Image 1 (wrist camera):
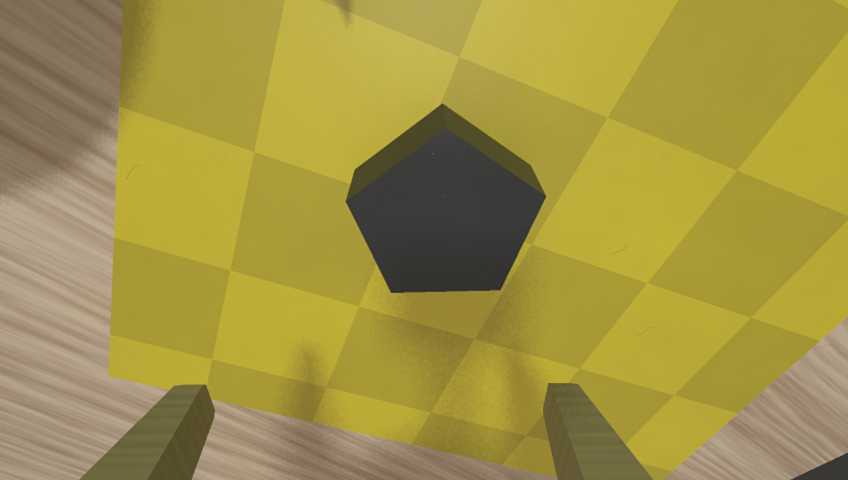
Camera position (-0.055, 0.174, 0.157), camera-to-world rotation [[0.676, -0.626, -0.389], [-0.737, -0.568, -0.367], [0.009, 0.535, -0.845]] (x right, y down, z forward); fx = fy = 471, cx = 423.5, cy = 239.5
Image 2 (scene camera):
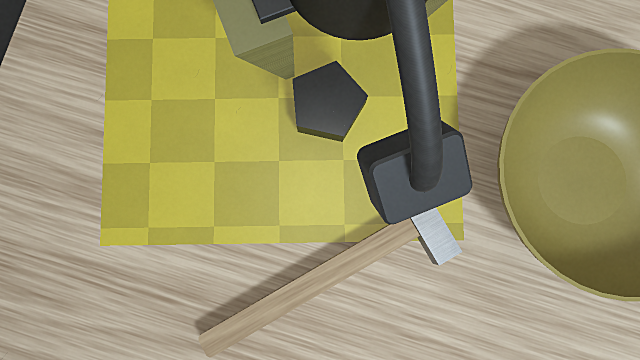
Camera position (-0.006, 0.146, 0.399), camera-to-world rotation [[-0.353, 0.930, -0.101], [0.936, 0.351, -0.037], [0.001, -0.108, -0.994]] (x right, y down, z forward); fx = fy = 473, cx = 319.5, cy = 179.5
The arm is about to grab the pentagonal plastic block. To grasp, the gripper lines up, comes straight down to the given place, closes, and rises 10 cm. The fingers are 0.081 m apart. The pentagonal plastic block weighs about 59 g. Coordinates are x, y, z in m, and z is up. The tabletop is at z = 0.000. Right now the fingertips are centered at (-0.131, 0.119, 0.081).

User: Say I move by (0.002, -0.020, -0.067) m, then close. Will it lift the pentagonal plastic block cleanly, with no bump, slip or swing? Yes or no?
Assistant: Yes

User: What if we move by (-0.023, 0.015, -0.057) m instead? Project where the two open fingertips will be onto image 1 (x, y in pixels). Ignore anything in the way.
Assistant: (199, 277) and (430, 277)

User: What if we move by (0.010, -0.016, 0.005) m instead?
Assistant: (284, 423) and (624, 421)

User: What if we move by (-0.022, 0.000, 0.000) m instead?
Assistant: (168, 439) and (480, 437)

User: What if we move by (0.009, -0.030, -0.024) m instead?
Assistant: (345, 360) and (614, 359)

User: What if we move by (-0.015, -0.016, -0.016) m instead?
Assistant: (256, 402) and (530, 400)

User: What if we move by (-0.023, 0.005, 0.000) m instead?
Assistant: (149, 432) and (465, 430)

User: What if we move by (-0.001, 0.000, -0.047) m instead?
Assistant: (262, 281) and (510, 281)
